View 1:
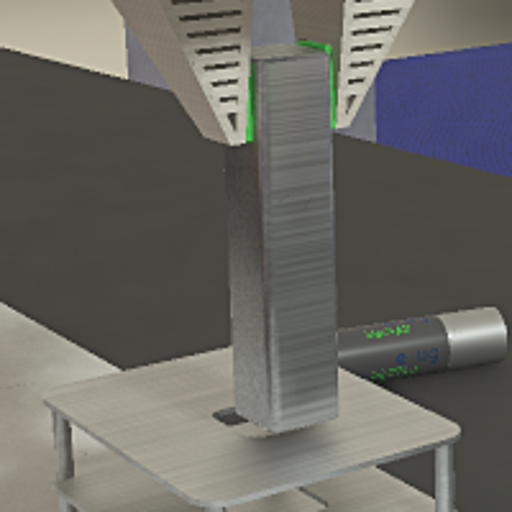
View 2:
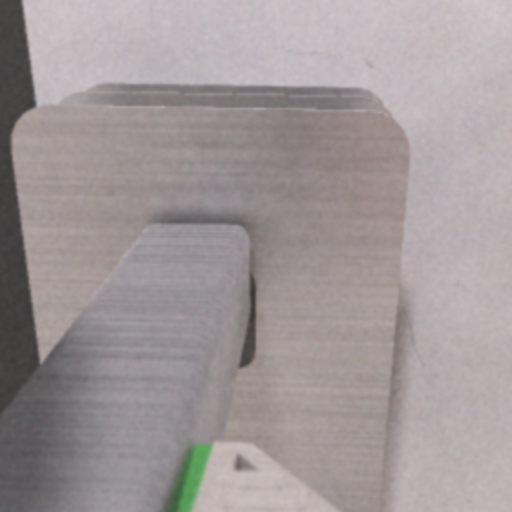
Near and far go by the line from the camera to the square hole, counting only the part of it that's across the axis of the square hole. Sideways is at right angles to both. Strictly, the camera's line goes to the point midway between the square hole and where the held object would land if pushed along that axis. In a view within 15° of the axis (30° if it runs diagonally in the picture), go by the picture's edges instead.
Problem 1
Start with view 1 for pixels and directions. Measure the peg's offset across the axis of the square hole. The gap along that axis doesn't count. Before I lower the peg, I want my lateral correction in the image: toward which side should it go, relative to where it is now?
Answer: The left.
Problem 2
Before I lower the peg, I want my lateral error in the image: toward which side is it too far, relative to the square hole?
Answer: The right.
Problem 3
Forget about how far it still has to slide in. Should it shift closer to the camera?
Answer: No
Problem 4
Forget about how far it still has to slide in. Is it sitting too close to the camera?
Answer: Yes
